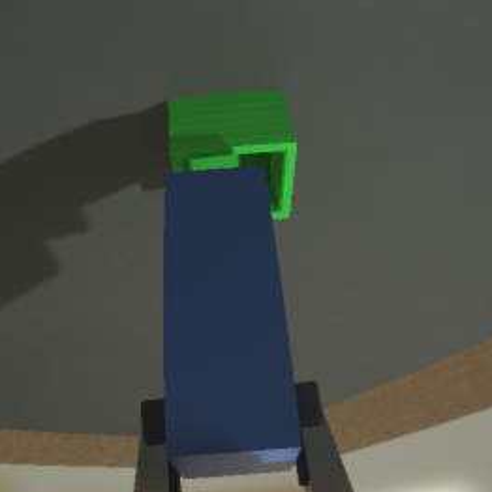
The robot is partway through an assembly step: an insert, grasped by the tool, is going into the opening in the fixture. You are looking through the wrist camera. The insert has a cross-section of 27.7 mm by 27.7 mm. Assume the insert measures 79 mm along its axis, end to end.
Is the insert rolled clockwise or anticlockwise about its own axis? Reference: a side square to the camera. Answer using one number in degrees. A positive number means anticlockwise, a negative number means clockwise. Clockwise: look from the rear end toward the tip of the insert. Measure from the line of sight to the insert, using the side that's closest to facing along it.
0.6

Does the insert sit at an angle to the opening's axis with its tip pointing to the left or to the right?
Right

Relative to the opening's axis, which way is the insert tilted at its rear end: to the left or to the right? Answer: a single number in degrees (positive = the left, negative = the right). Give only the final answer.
2.2

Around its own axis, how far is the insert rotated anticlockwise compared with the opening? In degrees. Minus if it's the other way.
-0.6

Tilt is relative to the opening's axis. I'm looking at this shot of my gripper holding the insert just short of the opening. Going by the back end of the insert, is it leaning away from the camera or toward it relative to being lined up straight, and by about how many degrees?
Toward the camera, 2.7°

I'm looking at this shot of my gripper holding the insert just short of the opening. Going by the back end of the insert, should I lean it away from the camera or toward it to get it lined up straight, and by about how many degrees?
Away from the camera, 2.7°

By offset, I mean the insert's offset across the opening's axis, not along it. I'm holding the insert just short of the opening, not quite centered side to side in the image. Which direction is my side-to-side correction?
Rightward.

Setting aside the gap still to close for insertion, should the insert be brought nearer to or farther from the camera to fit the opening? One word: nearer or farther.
farther
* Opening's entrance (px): x=235, y=188
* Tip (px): x=217, y=201
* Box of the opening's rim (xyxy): [184, 152, 284, 221]
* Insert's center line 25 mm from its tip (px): x=221, y=267
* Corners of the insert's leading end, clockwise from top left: x=165, y=173, x=264, y=165, x=261, y=227, x=177, y=233
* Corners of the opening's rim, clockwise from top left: x=184, y=162, x=284, y=152, x=279, y=212, x=194, y=221
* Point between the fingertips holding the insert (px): x=229, y=395
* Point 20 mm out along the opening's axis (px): x=242, y=235
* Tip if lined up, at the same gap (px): x=240, y=218
